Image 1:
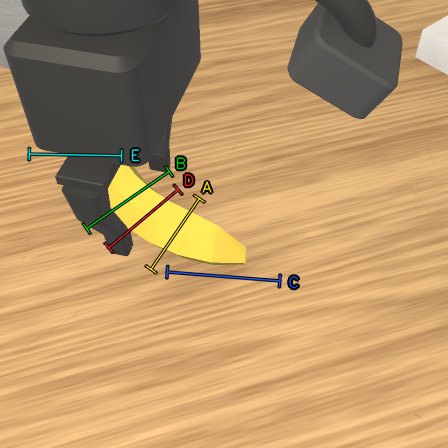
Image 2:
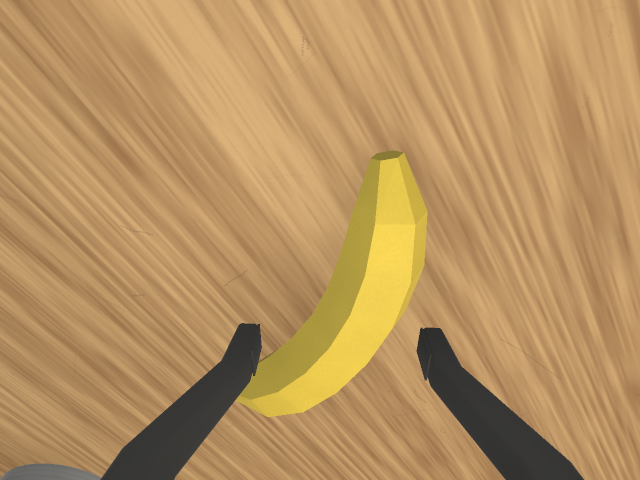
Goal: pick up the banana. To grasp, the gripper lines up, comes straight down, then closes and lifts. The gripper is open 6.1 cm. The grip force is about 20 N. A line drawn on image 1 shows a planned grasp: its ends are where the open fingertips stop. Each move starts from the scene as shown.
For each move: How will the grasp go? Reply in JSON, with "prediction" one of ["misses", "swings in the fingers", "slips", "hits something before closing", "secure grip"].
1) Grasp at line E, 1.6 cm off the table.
{"prediction": "hits something before closing"}
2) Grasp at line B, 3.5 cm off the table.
{"prediction": "misses"}
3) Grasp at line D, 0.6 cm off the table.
{"prediction": "secure grip"}
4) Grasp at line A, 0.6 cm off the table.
{"prediction": "secure grip"}
